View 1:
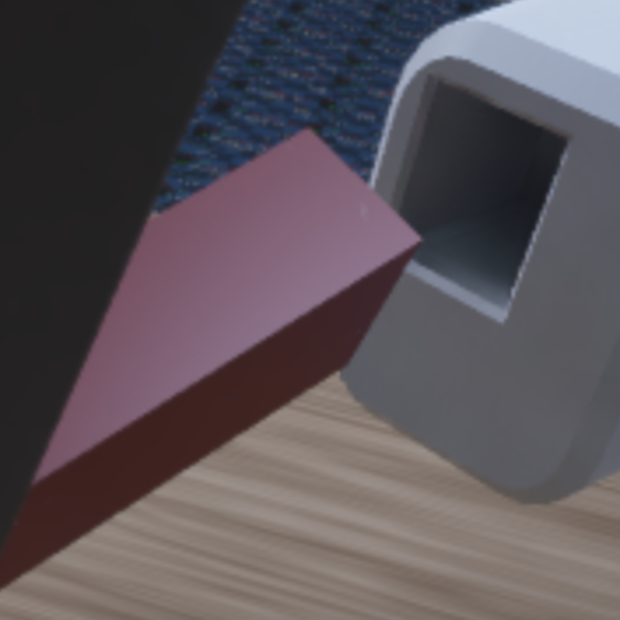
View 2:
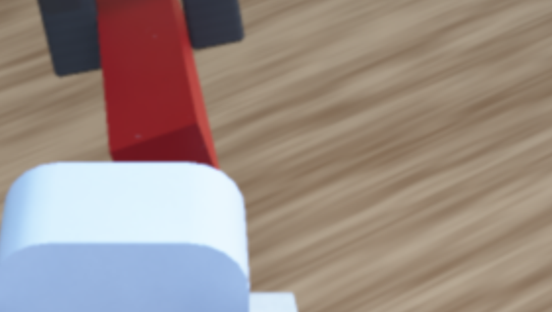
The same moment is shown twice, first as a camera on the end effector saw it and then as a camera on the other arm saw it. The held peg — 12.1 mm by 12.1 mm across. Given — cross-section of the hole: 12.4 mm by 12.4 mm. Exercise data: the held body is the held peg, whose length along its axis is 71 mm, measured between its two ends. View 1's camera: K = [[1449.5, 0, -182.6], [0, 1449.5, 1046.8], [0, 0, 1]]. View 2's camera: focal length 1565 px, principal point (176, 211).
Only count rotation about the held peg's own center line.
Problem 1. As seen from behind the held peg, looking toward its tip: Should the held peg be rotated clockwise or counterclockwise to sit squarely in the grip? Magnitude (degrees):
8° counterclockwise
